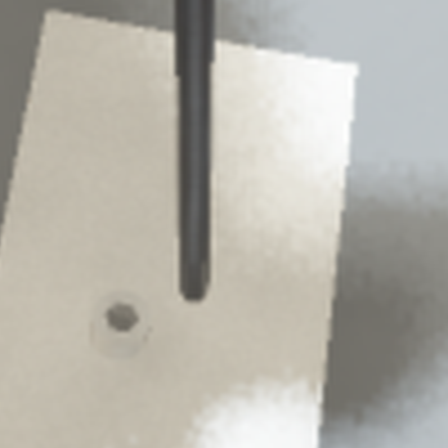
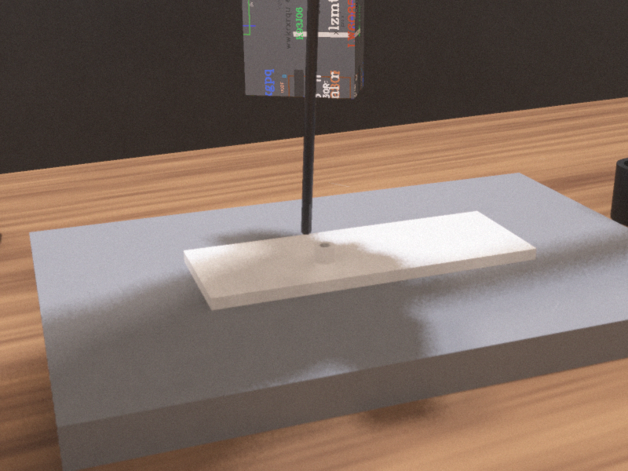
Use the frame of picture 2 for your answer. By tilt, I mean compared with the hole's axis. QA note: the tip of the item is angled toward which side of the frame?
Left
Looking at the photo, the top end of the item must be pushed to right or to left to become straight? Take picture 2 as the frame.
left
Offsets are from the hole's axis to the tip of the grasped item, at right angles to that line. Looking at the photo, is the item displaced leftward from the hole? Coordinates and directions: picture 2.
Yes
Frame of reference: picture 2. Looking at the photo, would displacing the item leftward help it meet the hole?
No
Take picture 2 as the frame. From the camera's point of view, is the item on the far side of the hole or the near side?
The far side
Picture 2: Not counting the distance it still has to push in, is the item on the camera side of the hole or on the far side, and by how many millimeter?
On the far side, 5.2 mm.
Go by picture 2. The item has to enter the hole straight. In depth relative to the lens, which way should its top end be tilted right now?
Away from the lens
